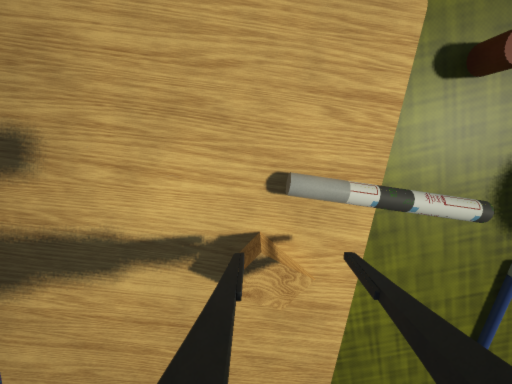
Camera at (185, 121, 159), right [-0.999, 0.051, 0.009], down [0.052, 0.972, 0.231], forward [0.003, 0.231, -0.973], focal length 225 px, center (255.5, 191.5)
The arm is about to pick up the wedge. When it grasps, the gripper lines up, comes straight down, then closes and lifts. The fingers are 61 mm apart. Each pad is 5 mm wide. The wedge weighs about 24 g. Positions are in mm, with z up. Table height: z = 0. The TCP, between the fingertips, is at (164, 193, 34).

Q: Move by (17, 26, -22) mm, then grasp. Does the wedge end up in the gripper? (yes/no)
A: no

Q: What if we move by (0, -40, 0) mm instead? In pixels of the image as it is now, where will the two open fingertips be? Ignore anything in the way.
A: (240, 192) and (346, 192)
